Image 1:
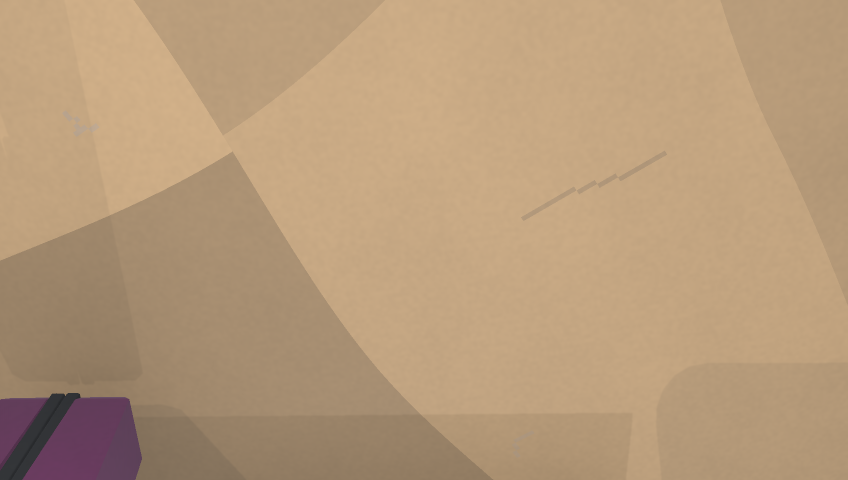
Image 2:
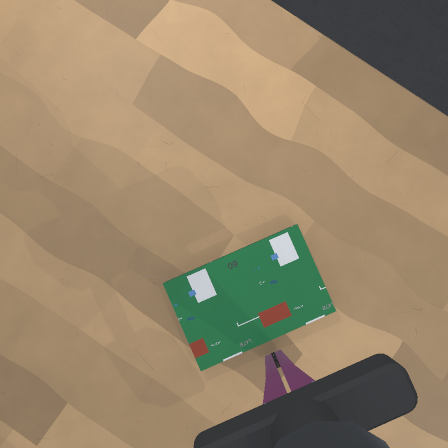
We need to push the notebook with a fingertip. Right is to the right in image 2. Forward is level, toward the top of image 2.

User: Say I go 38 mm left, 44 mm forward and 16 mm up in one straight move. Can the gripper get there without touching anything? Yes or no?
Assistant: No
